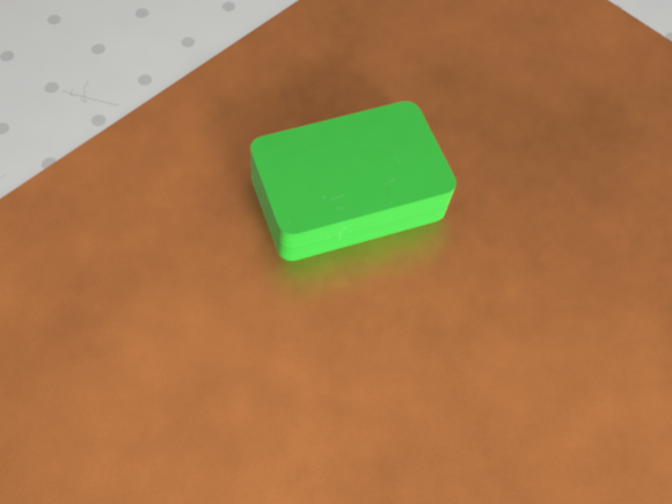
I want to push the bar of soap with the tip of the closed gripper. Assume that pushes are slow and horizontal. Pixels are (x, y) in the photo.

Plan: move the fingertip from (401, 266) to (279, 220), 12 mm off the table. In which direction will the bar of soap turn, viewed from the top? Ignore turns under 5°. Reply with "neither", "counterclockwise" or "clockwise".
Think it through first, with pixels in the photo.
In the photo, it goes mostly left.
The center of mass is at (349, 179).
The push's line passes below the center of mass.
Pushing left, below the center of mass, turns it clockwise.
Answer: clockwise
